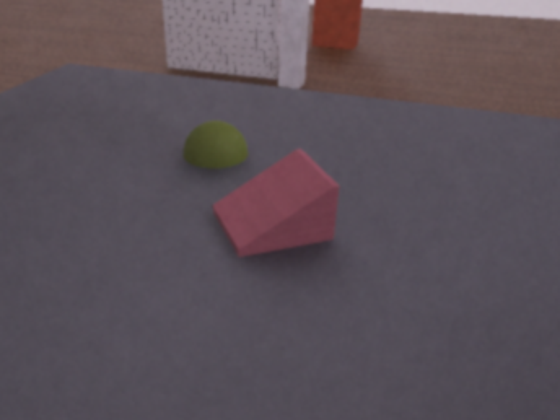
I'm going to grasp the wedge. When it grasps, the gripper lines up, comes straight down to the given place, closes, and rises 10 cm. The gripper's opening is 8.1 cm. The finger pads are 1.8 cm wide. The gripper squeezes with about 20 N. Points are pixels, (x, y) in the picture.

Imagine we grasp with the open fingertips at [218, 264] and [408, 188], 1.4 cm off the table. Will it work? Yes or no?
No
